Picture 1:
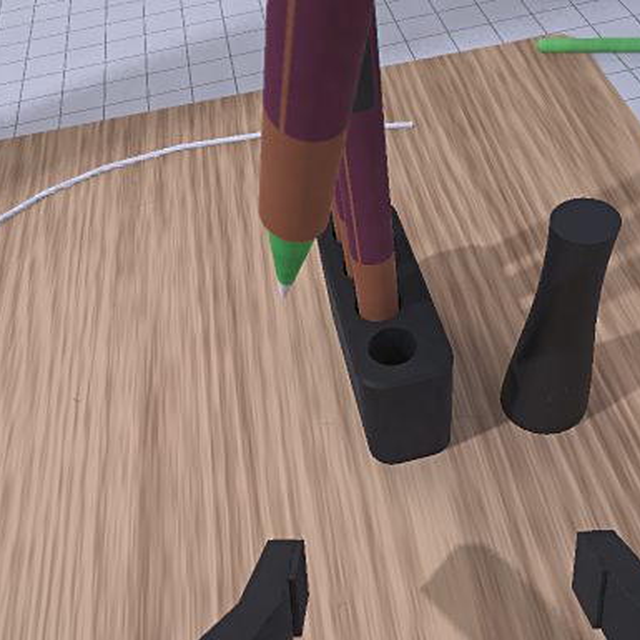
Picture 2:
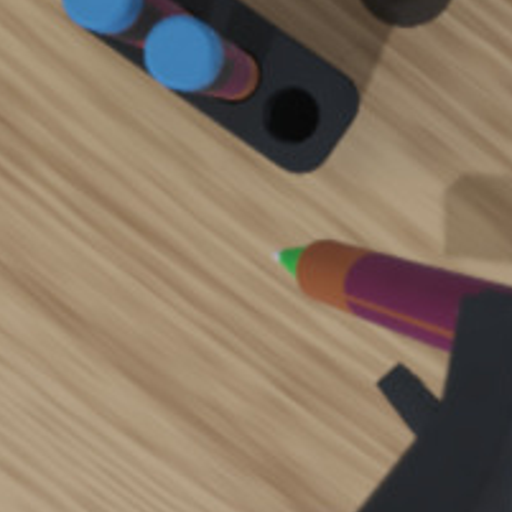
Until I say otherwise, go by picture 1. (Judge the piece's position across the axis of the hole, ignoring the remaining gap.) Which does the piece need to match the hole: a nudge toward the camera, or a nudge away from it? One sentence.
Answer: It needs a nudge away from the camera.
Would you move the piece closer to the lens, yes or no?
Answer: No
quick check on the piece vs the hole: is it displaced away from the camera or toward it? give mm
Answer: toward the camera, 18.2 mm
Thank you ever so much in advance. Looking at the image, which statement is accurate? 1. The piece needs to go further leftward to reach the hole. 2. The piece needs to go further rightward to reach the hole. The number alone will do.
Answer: 2
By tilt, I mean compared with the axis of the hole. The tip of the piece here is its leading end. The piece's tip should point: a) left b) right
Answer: b
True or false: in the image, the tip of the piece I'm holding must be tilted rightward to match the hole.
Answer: True
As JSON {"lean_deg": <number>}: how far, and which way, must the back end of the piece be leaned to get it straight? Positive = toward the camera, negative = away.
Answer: {"lean_deg": -18.6}
